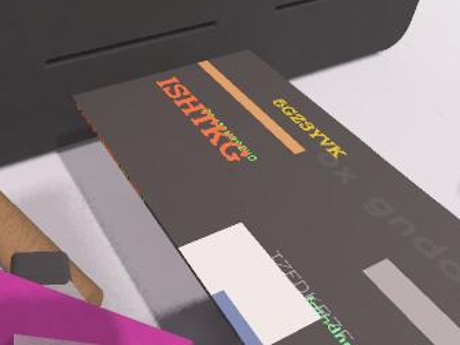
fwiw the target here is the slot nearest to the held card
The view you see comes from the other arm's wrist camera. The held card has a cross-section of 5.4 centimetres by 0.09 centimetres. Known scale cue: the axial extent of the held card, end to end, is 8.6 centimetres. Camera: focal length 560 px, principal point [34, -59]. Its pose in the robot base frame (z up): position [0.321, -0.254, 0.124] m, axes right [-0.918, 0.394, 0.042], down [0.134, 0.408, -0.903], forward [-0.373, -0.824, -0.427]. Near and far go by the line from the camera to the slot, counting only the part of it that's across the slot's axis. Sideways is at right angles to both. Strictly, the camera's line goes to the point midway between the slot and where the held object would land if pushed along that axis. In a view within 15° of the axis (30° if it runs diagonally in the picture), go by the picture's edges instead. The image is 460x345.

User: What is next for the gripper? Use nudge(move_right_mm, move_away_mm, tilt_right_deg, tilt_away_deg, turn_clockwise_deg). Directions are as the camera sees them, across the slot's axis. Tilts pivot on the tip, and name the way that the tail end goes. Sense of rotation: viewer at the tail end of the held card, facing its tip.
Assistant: nudge(-0.1, 0.3, 0, 0, 0)
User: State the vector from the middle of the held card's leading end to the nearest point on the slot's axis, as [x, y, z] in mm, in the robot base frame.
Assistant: [-0.1, 0.0, -0.3]
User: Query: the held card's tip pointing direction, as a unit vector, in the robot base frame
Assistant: [0.00, -1.00, 0.00]
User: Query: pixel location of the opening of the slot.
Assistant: [136, 42]
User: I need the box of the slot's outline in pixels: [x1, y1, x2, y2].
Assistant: [49, 22, 214, 66]
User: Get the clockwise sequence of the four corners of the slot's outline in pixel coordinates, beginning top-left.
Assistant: [49, 61], [214, 22], [213, 26], [49, 66]
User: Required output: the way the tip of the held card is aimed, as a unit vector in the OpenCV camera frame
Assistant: [-0.39, -0.41, 0.83]
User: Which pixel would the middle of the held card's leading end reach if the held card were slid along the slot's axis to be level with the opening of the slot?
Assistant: [136, 42]
